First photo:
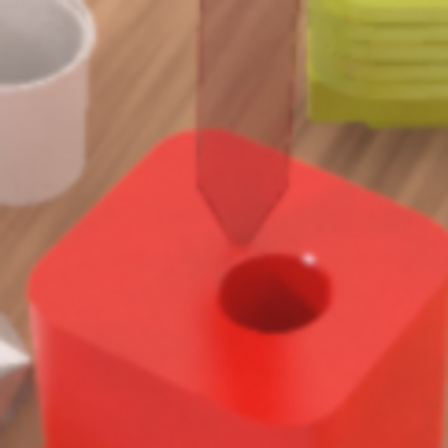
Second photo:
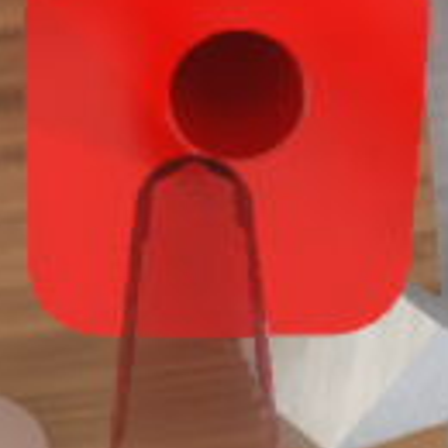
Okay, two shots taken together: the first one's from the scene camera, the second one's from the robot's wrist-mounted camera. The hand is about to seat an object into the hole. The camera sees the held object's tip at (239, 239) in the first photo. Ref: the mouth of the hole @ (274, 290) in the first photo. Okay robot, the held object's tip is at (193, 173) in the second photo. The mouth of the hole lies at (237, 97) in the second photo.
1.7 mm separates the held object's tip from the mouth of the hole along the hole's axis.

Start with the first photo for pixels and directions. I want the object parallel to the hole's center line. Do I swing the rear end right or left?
left
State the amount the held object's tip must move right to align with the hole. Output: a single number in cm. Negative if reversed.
0.6
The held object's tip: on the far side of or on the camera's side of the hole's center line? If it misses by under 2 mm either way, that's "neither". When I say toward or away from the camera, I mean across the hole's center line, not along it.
far side
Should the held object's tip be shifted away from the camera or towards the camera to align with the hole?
towards
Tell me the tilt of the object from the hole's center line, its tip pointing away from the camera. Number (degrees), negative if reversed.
-1
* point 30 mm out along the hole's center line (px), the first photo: (273, 176)
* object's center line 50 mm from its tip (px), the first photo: (248, 38)
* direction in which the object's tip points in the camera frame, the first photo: [-0.04, 0.72, 0.70]
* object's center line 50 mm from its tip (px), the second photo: (194, 313)
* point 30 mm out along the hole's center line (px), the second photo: (253, 168)
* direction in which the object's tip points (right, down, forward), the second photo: [-0.06, -0.25, 0.97]
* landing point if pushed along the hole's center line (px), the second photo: (193, 169)
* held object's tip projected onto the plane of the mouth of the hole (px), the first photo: (239, 245)
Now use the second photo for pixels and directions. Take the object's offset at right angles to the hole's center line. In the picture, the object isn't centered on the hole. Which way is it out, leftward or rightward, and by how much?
Leftward, 9 mm
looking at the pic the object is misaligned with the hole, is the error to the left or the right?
to the left
